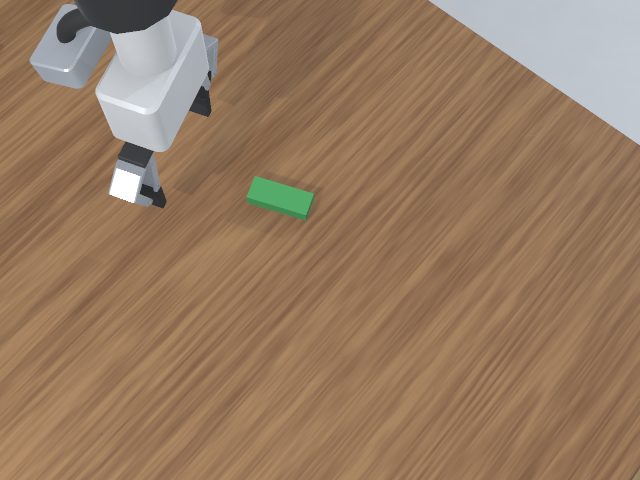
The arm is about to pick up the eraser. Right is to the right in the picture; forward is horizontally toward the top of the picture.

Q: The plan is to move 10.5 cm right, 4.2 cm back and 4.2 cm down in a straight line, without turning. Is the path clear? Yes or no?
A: No
